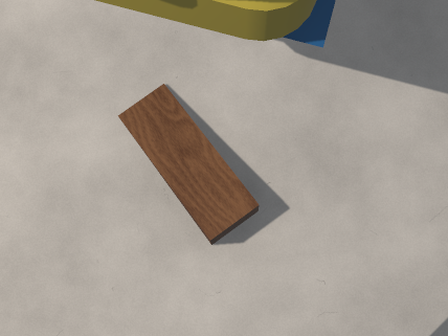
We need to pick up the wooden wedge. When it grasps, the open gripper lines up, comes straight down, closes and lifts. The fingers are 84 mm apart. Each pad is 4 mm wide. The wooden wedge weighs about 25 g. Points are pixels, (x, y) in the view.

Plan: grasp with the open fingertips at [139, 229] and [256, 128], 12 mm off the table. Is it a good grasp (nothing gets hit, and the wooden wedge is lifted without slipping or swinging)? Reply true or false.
true
